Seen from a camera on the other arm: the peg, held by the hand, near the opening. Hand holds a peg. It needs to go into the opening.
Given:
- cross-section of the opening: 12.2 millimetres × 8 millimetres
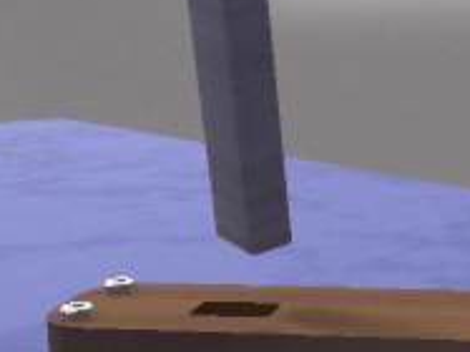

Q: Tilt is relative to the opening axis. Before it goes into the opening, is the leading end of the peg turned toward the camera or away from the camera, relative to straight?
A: away

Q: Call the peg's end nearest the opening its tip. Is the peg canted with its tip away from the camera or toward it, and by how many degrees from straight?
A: Tip away from the camera, 12°

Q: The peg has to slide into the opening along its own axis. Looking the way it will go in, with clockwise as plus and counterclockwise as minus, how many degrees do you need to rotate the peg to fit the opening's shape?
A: -43°

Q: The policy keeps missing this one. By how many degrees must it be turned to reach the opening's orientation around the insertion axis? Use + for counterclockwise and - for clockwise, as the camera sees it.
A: 43°

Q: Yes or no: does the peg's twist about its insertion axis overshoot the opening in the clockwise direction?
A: Yes

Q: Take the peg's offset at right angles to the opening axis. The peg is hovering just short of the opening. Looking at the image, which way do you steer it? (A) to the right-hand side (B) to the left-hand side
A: B

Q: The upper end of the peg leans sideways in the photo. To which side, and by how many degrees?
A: Left, 4°
